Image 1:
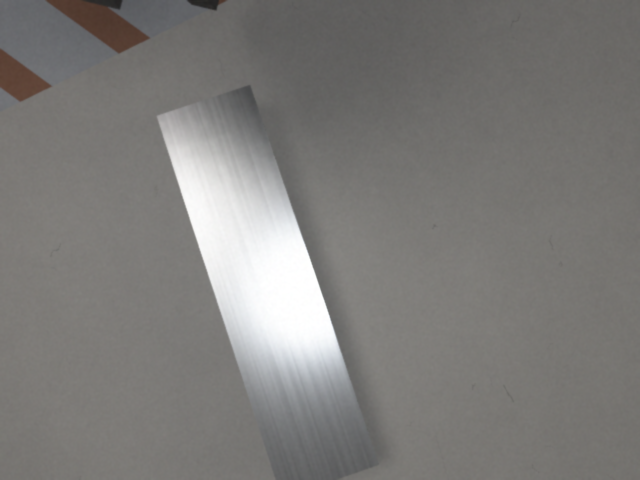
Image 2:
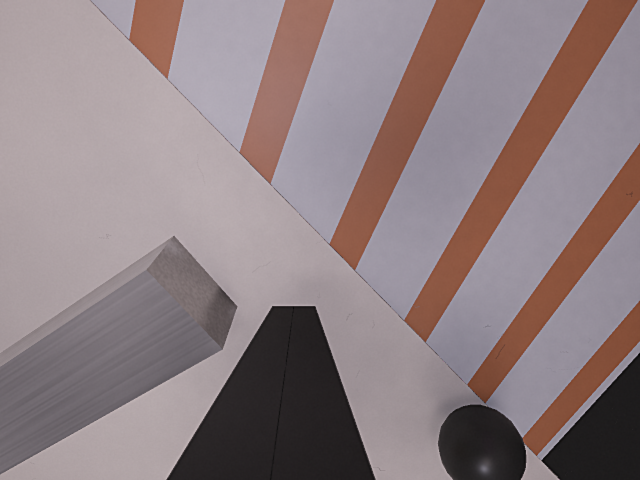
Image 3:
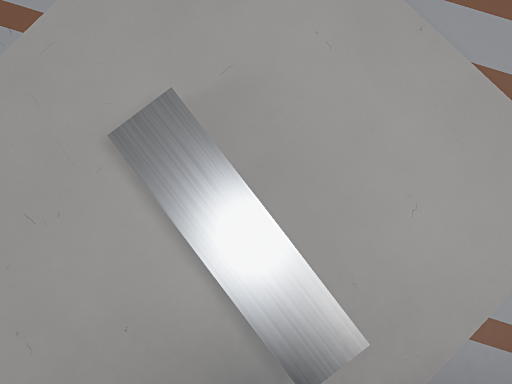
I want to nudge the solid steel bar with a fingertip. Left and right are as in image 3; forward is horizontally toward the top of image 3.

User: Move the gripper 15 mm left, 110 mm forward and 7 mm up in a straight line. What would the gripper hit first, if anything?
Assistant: Nothing
